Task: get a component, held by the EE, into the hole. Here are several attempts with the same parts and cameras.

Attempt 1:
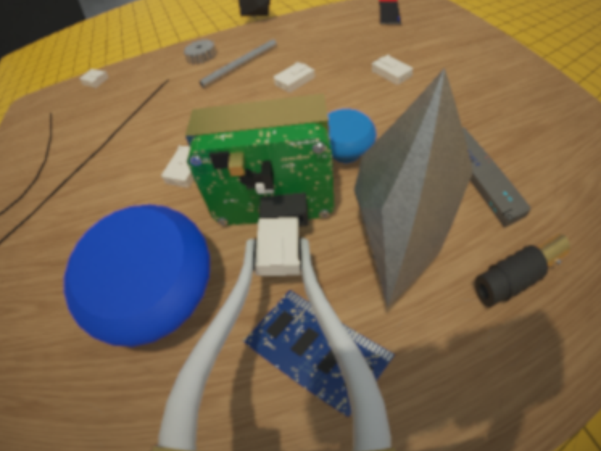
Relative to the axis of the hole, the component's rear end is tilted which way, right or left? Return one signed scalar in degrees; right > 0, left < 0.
-2
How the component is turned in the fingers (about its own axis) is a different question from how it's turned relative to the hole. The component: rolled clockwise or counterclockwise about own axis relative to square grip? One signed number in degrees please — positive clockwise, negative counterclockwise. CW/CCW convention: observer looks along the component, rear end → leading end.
-4
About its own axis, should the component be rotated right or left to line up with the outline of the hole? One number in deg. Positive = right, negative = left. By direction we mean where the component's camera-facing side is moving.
-3
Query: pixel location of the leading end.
[278, 223]

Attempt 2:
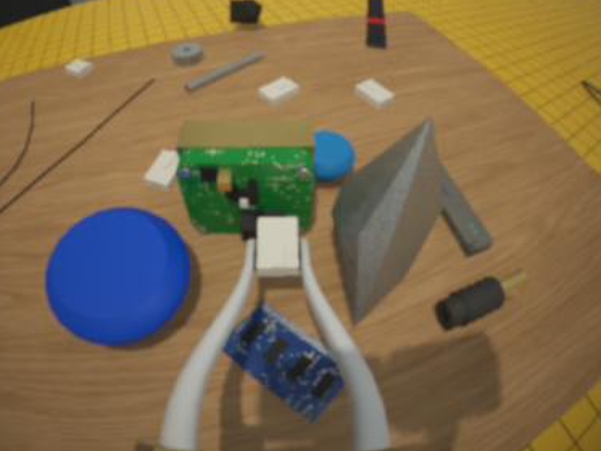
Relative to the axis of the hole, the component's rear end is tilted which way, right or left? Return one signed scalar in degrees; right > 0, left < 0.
0
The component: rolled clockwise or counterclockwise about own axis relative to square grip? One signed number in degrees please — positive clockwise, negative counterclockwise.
0
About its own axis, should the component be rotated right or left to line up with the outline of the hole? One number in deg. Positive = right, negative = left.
0
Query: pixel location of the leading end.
[277, 221]

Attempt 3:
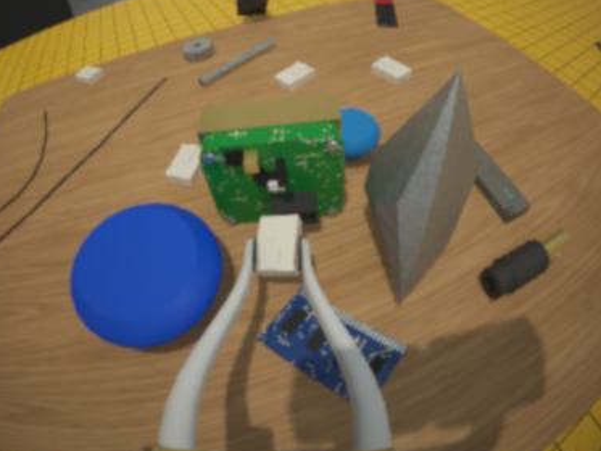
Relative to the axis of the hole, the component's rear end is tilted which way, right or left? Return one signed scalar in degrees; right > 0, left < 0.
-8
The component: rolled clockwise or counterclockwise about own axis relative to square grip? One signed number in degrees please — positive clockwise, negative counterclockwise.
-17
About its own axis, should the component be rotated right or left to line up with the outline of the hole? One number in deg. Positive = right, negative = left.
+11
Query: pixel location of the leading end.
[281, 219]

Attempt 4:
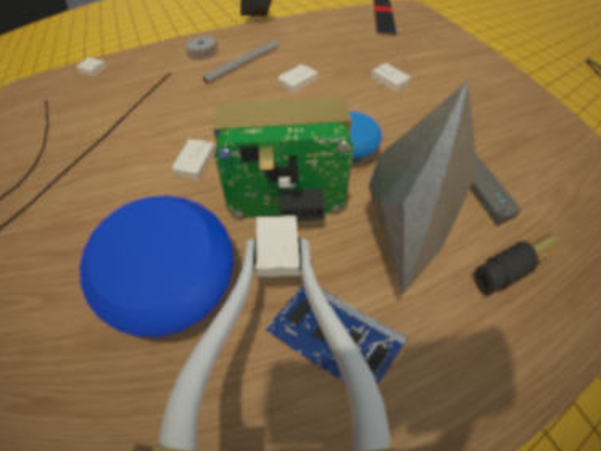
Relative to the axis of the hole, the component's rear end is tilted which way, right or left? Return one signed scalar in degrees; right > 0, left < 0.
0
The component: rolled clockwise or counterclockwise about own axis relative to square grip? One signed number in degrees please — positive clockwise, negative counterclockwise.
0
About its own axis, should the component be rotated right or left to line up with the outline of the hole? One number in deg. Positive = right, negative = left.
-2
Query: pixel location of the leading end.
[276, 221]

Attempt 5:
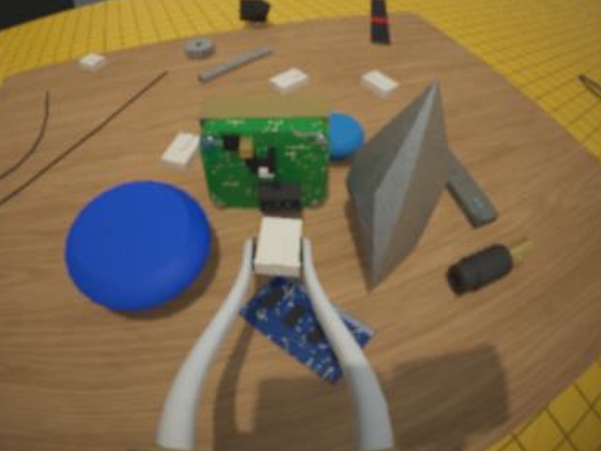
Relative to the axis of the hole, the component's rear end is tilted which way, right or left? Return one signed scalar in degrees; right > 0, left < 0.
-5
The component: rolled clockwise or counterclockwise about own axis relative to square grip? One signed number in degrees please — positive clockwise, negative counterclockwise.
+2
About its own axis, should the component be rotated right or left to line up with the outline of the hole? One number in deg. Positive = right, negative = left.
-2
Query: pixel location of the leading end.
[282, 223]
